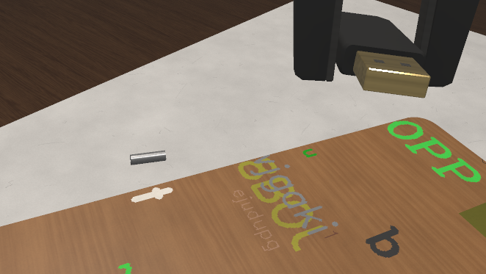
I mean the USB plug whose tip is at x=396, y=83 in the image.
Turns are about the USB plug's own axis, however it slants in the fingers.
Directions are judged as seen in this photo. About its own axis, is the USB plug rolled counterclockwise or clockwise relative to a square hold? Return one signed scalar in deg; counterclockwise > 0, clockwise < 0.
-4
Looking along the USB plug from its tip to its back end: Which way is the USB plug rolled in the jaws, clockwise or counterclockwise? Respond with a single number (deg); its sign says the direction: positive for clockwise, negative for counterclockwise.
+4
